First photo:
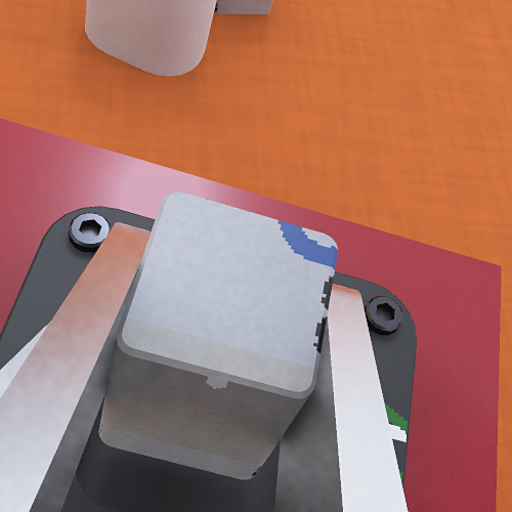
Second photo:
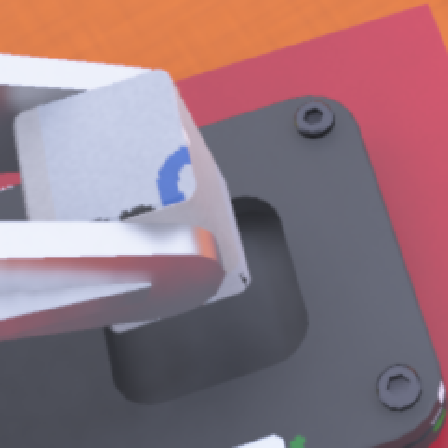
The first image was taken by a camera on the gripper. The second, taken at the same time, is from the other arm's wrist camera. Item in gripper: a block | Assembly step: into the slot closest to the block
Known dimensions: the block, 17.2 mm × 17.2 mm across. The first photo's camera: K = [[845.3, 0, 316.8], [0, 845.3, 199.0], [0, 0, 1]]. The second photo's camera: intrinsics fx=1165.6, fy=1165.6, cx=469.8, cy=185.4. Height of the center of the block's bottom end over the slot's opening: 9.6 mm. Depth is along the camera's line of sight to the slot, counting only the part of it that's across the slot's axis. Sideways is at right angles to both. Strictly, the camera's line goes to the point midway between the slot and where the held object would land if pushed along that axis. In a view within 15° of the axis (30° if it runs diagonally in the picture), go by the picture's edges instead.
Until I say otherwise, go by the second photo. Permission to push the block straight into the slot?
Yes. It's lined up and straight, so push it straight in.

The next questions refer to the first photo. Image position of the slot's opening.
(199, 419)

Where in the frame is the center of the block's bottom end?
(195, 388)

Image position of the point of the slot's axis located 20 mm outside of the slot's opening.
(230, 347)

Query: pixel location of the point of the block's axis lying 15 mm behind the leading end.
(219, 327)

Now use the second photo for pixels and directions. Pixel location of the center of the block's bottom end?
(169, 251)

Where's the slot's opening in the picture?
(199, 295)

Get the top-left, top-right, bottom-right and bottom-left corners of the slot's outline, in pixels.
(88, 244), (271, 185), (317, 350), (119, 417)

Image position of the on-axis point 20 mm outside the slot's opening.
(149, 222)

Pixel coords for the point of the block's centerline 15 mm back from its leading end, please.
(127, 190)

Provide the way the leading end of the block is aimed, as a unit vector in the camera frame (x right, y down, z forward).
[0.08, 0.49, 0.87]

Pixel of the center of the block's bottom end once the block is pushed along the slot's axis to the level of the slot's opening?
(191, 284)

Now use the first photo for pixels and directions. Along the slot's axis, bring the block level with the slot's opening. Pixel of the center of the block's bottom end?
(183, 420)
